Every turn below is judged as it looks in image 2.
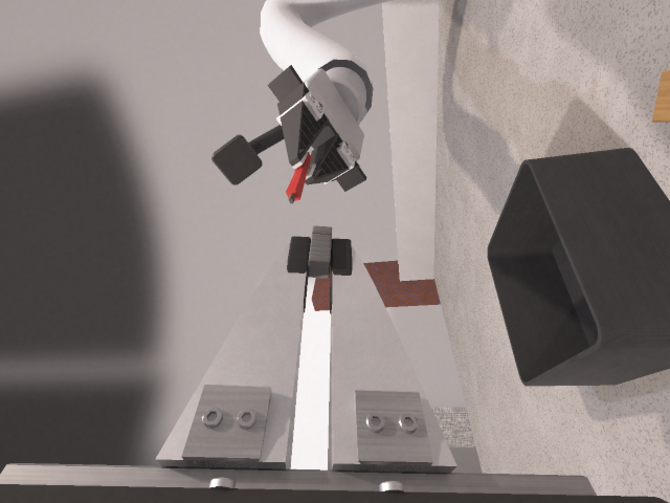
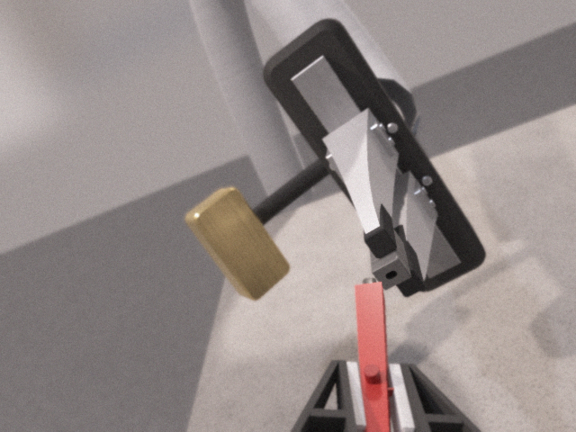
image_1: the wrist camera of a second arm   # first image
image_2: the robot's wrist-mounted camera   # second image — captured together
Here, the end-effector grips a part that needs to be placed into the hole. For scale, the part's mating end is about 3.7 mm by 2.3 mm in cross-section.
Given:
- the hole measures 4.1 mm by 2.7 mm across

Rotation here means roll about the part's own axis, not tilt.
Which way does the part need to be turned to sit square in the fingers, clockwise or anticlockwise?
clockwise

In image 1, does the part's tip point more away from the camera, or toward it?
toward
